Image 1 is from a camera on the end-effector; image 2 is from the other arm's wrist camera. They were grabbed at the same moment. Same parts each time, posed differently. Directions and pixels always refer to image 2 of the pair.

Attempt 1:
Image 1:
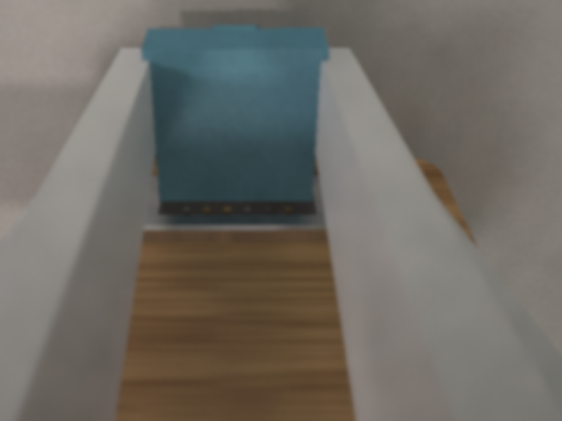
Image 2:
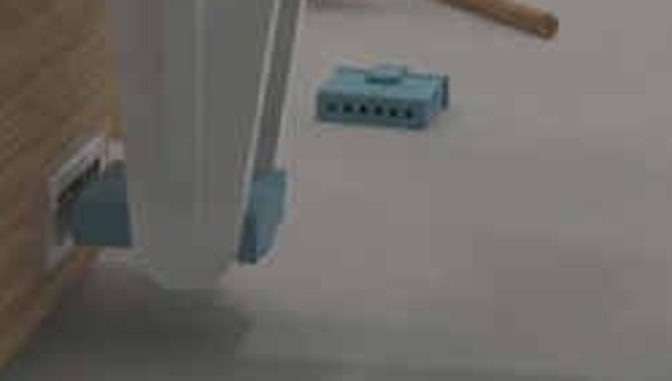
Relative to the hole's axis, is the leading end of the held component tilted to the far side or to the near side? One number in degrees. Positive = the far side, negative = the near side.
0.0

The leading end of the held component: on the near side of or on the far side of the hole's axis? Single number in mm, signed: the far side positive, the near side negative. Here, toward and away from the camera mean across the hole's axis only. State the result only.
+0.2
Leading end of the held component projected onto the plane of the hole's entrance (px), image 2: (79, 198)
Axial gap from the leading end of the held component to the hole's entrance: 1.5 mm

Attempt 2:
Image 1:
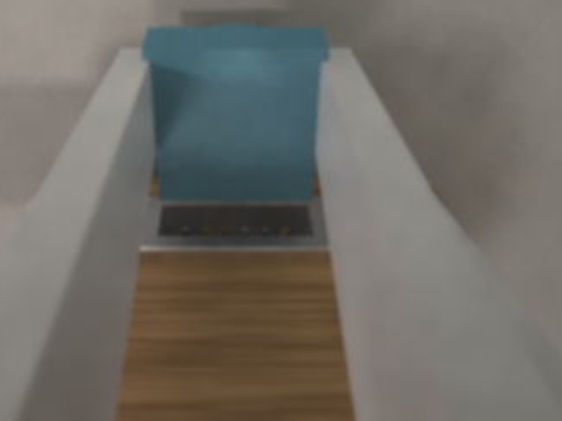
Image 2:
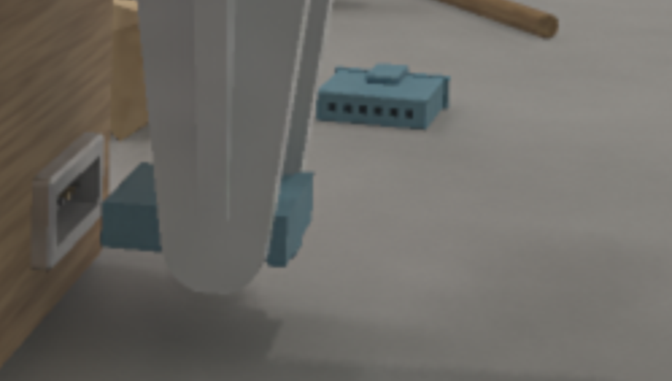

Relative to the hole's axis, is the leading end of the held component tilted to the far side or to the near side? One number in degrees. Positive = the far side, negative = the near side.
0.0

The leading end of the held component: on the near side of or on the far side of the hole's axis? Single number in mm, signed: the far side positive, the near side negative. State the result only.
0.0
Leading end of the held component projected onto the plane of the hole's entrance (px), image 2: (79, 199)
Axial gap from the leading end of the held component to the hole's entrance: 4.6 mm
